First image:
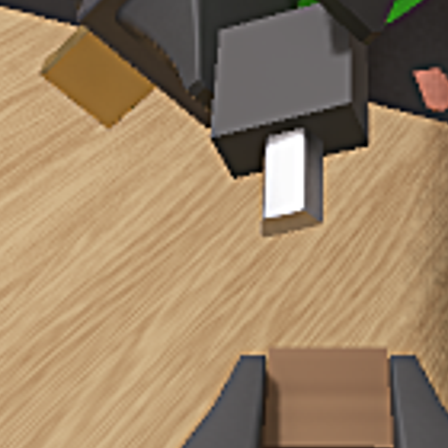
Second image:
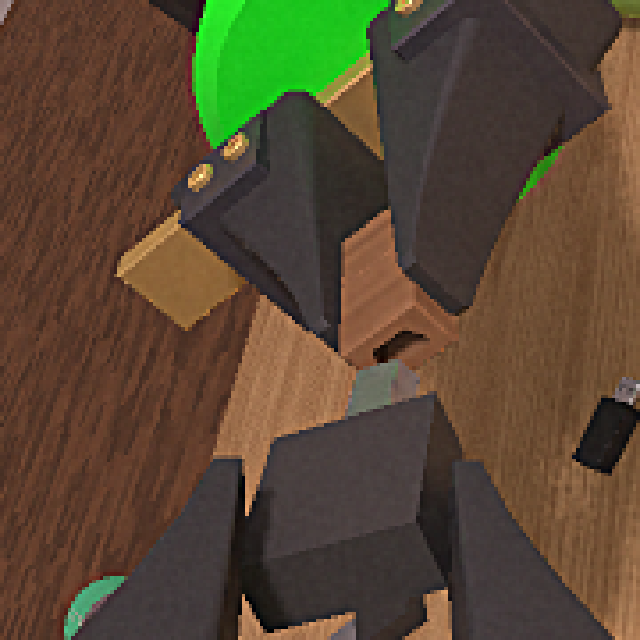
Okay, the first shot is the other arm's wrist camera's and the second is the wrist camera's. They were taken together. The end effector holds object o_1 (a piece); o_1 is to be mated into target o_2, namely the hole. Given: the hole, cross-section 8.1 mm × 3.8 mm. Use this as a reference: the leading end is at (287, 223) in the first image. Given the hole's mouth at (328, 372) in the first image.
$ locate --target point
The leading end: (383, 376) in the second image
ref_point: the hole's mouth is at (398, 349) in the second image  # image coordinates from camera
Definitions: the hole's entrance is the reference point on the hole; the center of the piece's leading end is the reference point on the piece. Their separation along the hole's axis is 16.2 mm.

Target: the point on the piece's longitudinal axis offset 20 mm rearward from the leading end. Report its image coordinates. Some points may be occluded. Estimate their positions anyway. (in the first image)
(291, 106)
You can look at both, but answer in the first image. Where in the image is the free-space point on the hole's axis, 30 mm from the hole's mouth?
(328, 206)
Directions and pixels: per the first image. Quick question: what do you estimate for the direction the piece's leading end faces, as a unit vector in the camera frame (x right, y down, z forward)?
[0.00, 0.71, -0.71]
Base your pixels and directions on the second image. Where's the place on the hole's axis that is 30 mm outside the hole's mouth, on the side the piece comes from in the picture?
(401, 524)
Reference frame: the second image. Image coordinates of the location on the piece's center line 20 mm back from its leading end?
(359, 482)
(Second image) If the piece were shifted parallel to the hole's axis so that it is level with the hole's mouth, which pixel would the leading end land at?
(383, 290)
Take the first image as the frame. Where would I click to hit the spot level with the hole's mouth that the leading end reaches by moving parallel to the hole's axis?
(283, 317)
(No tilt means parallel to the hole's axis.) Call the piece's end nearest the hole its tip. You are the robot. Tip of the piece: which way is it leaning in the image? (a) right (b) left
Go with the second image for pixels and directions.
a
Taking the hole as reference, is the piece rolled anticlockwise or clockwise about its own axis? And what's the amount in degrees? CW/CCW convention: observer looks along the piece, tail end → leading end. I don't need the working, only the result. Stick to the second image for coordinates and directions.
19.0 deg clockwise
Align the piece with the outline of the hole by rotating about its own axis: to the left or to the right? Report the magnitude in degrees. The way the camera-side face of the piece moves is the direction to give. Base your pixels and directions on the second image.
19.0 deg left
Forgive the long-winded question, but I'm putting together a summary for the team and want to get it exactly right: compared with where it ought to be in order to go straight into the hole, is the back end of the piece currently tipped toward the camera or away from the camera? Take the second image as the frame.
Toward
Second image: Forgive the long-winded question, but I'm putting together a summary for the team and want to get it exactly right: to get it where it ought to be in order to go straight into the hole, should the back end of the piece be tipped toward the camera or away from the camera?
Away
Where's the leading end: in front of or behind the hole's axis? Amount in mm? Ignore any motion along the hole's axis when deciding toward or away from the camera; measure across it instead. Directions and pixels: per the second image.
9.1 mm in front
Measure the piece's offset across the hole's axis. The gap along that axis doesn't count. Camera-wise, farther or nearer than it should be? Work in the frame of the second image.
Nearer
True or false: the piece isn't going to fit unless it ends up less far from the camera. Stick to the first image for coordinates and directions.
False
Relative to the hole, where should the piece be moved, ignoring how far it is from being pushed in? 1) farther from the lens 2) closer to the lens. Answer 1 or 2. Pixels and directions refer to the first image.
1
